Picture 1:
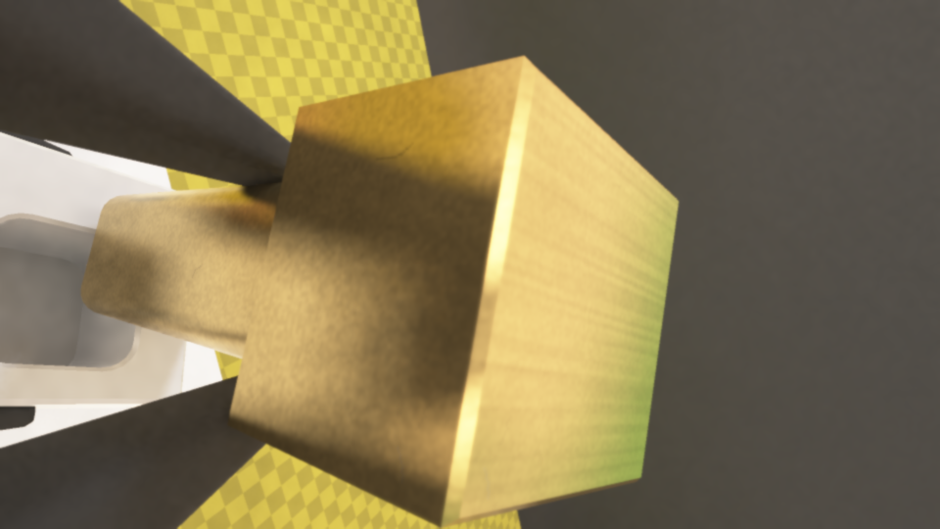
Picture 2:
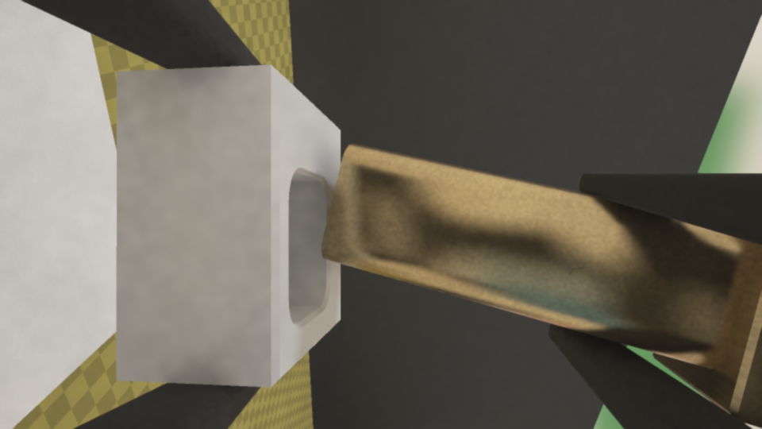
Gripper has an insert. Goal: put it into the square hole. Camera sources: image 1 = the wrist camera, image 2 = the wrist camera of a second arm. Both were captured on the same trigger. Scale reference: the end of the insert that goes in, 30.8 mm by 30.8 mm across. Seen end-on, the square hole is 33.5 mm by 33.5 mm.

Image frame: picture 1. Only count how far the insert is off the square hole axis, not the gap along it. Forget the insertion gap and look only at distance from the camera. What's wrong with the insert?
Too far from the camera.
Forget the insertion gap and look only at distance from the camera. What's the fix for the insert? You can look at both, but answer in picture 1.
Move it toward the camera.
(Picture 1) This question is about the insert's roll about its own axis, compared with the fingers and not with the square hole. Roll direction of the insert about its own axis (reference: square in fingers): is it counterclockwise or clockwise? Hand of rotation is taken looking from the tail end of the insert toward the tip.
Clockwise
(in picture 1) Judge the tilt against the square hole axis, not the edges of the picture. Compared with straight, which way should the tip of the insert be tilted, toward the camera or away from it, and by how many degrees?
Toward the camera, 13°
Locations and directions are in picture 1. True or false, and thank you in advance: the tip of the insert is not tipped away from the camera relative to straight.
False
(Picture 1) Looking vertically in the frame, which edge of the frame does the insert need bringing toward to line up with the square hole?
The bottom edge
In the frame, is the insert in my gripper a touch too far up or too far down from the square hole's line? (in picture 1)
up
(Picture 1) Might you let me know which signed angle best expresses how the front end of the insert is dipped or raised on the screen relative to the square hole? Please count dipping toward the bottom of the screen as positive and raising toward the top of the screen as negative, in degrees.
-9°
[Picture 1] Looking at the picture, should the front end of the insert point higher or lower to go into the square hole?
lower
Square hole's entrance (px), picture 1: [68, 295]
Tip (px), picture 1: [157, 262]
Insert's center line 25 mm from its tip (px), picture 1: [200, 267]
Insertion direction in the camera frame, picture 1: [-0.86, 0.15, 0.49]
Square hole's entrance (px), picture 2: [313, 245]
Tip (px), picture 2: [351, 204]
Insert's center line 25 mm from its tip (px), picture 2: [438, 225]
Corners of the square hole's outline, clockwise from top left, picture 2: [290, 168], [330, 183], [330, 302], [290, 331]
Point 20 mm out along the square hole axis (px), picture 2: [395, 246]
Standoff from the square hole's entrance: 6 mm
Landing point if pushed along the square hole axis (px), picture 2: [330, 204]
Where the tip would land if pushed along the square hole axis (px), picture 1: [144, 266]
